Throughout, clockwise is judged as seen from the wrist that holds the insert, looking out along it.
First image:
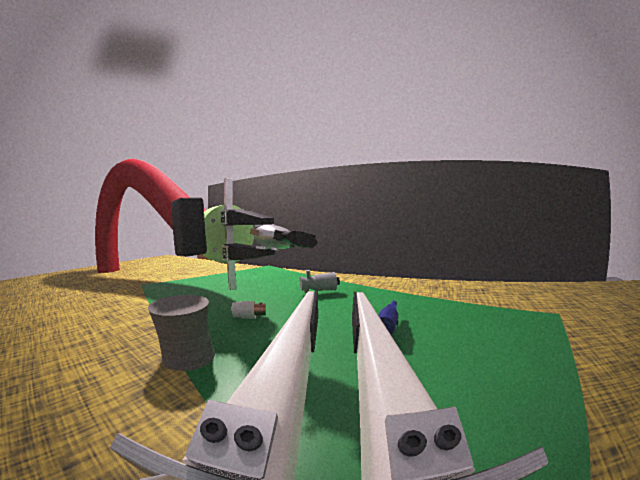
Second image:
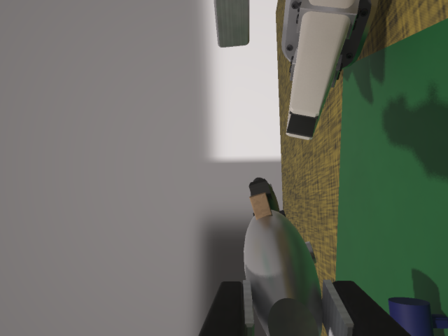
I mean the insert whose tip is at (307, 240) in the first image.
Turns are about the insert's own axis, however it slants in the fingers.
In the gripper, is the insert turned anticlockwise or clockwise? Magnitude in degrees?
Anticlockwise, 16°
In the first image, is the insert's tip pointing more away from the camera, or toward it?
Toward
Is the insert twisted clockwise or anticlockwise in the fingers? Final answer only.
Anticlockwise
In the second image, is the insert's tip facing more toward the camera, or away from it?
Away
